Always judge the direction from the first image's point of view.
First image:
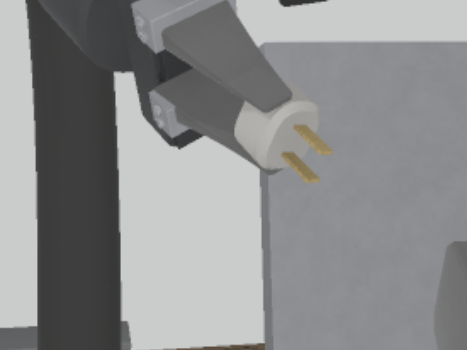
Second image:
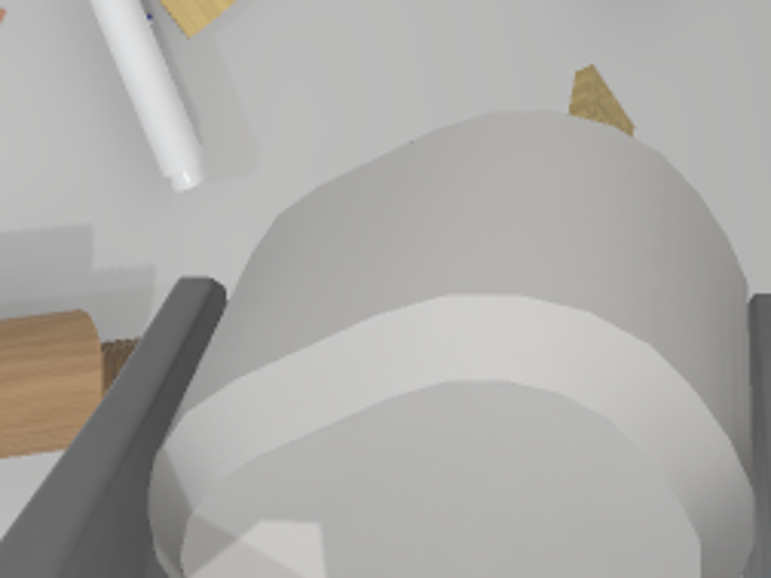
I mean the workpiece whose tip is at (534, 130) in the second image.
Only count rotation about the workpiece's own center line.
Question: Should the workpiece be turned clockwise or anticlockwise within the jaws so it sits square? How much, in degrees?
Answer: anticlockwise, 31.4°
